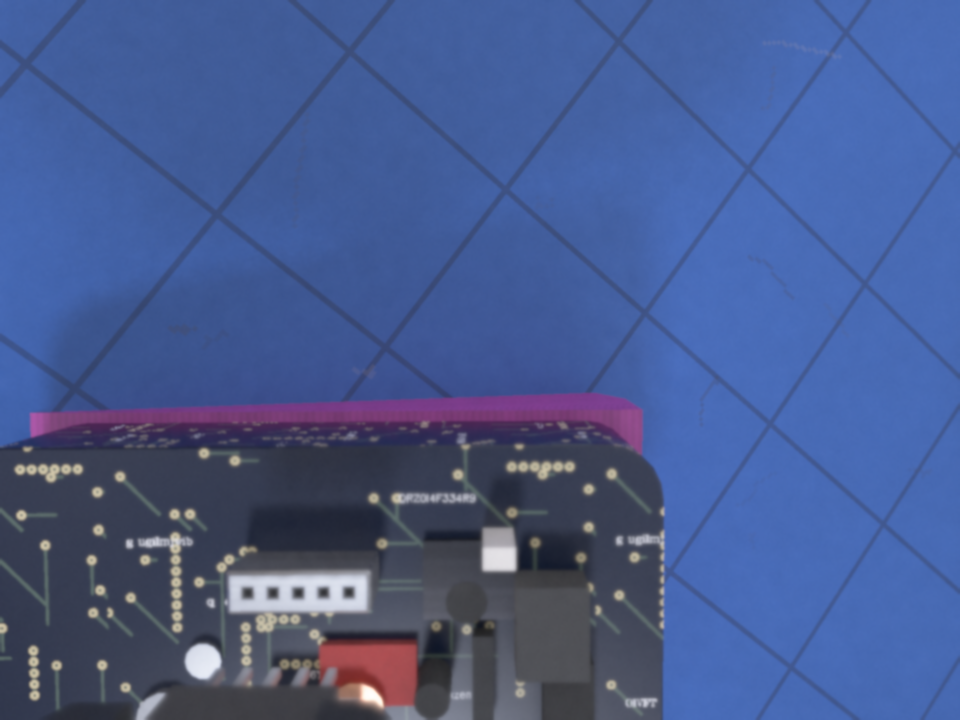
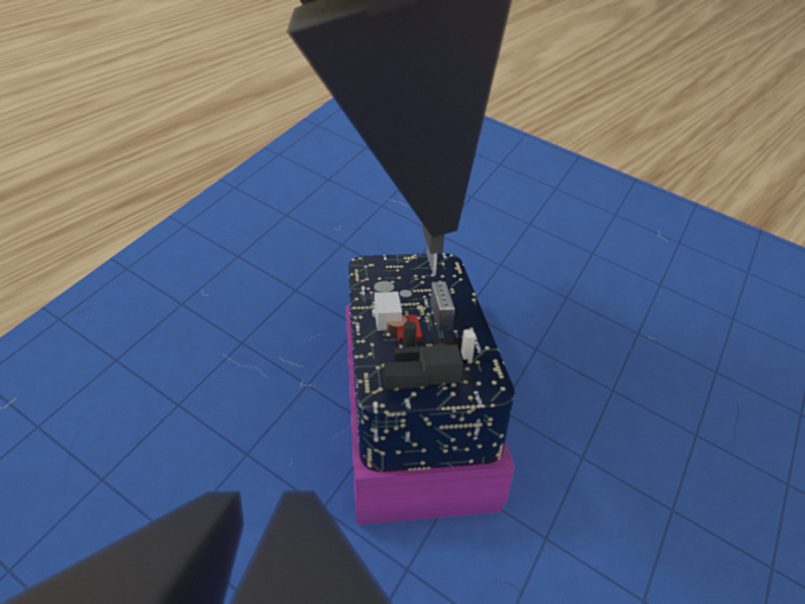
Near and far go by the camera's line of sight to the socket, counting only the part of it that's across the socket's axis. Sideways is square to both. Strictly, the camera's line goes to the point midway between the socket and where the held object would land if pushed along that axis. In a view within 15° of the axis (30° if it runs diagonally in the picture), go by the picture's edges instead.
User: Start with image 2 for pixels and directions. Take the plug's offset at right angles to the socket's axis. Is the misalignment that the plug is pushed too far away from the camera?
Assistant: No

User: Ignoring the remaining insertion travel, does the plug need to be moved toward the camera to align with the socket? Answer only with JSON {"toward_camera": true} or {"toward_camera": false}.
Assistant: {"toward_camera": false}

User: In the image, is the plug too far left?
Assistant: Yes

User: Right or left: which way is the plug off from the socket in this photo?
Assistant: It's off to the left.
